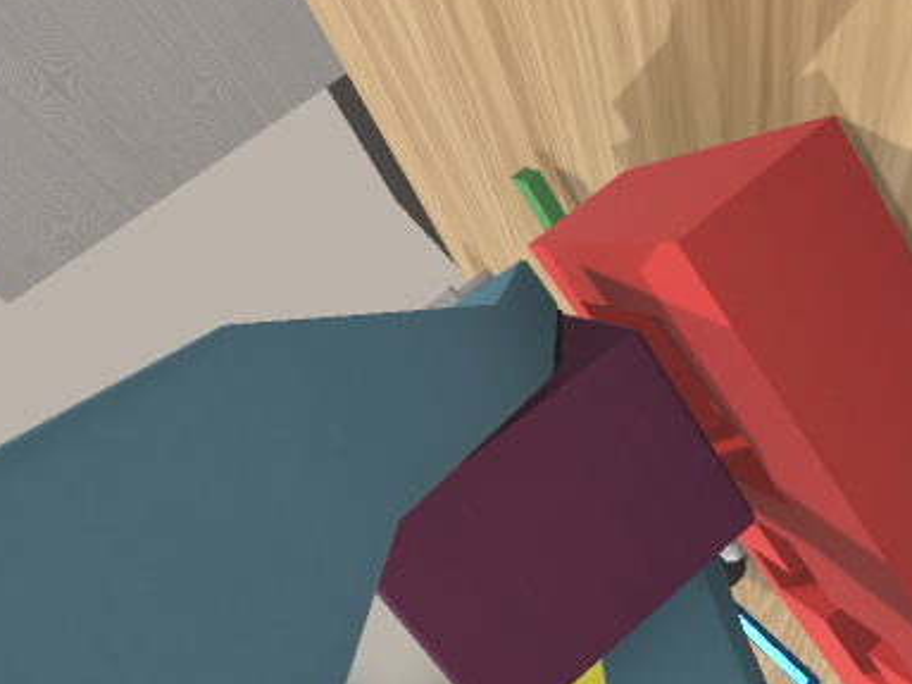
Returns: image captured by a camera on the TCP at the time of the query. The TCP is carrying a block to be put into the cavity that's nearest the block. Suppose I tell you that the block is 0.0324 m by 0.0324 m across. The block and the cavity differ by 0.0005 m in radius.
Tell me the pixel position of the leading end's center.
(648, 403)

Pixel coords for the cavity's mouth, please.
(675, 395)

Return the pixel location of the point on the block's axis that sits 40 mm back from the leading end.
(429, 580)

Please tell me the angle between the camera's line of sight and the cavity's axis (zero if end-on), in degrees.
77°

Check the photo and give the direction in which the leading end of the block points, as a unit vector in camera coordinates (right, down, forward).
[0.78, -0.59, 0.23]

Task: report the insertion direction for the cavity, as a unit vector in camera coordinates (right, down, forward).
[0.77, -0.62, 0.18]

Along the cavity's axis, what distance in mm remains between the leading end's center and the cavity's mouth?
3.9 mm

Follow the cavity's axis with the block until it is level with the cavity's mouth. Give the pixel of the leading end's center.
(668, 387)

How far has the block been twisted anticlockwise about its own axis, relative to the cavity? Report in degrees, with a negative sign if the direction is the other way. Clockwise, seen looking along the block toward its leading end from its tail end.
-2

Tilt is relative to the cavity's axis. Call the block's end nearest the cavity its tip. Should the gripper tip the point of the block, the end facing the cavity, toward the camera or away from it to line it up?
Toward the camera

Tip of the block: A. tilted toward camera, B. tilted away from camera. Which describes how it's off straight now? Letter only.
B

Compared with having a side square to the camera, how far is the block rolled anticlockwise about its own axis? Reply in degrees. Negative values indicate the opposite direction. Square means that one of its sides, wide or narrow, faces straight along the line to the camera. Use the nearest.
-24

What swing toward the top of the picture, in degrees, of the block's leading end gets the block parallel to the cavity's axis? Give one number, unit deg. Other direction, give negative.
+1
